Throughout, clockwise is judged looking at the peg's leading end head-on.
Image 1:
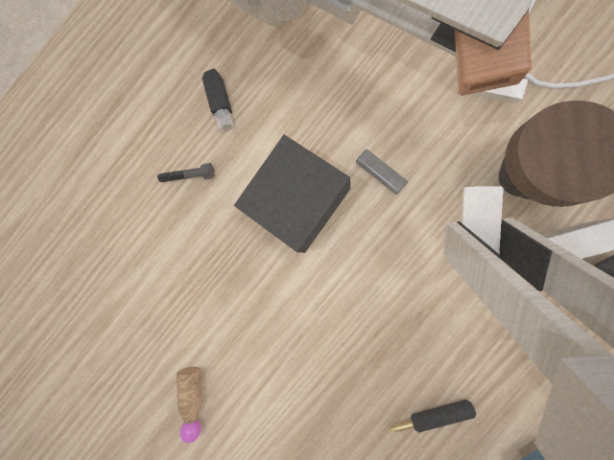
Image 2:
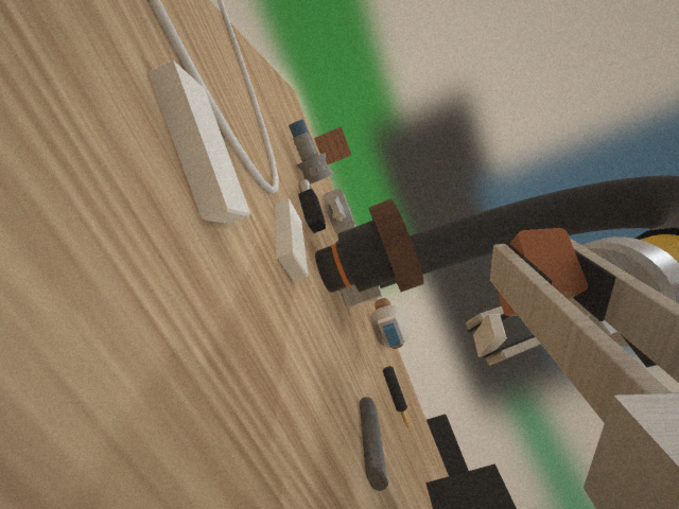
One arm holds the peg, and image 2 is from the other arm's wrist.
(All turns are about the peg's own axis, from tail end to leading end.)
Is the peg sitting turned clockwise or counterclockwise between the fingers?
Clockwise
